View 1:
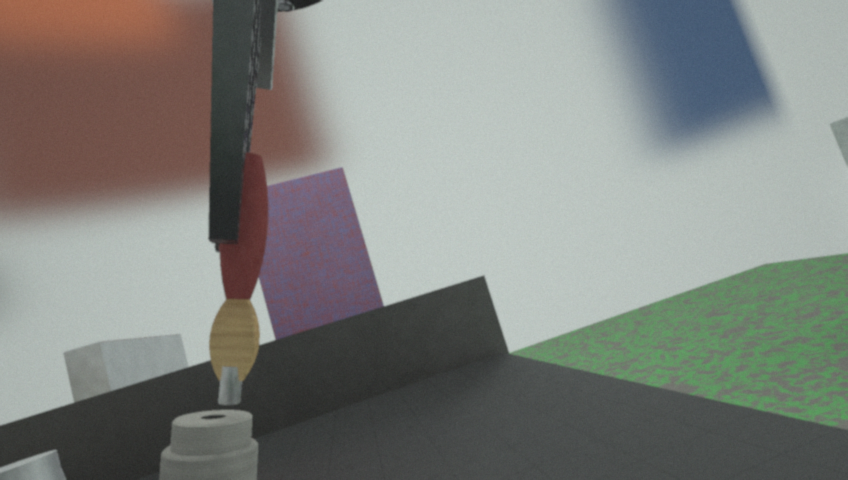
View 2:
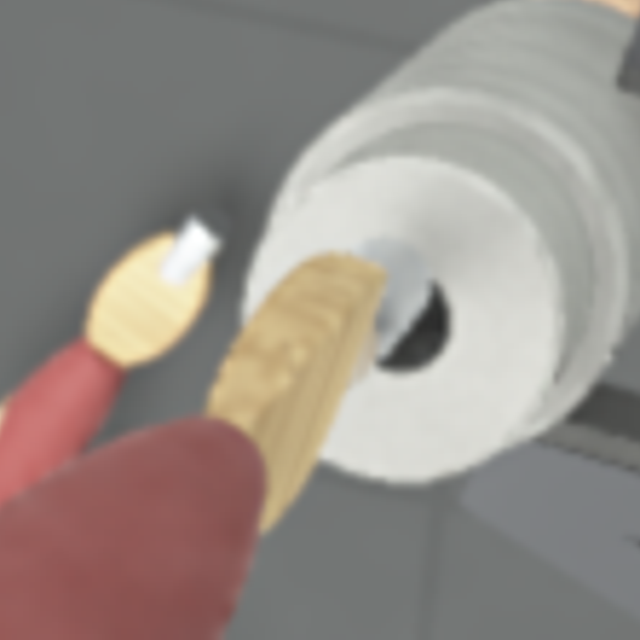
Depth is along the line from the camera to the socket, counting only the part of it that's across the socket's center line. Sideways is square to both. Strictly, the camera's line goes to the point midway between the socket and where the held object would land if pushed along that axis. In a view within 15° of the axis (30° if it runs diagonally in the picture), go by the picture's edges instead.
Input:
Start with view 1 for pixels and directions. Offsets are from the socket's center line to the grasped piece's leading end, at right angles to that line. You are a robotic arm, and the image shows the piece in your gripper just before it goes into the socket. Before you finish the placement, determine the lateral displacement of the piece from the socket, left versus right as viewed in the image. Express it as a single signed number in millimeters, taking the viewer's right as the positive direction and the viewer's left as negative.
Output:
+2.9 mm
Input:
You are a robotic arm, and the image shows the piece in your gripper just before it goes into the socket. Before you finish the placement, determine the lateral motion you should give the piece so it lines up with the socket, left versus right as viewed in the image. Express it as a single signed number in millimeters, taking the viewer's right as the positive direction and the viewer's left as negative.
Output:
-2.9 mm
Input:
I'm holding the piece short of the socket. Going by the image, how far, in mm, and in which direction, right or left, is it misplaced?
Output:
2.9 mm, right
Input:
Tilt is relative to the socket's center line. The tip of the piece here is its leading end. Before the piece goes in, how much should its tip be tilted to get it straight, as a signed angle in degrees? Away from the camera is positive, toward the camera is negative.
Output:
-2°
